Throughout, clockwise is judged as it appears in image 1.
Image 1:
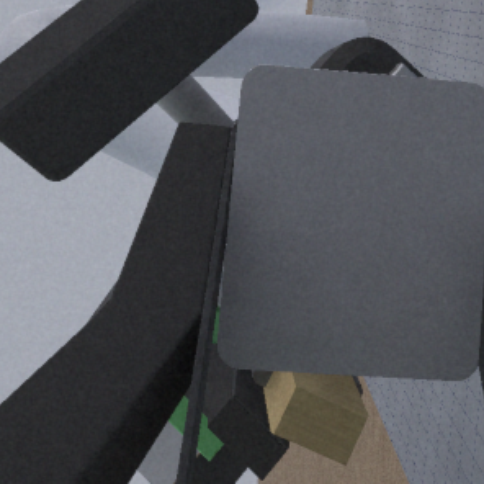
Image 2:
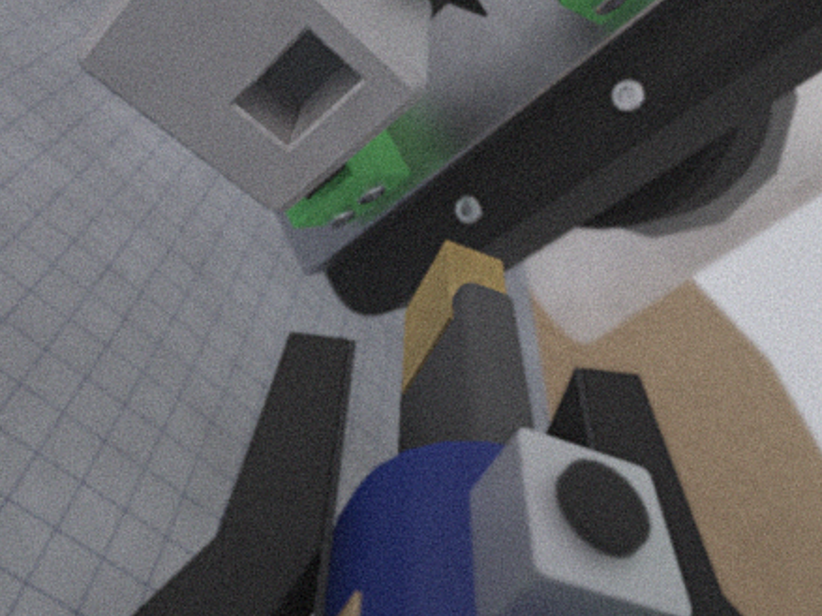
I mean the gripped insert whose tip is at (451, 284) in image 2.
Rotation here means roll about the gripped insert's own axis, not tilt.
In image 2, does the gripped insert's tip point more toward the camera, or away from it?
Away
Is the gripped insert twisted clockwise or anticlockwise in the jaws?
Anticlockwise
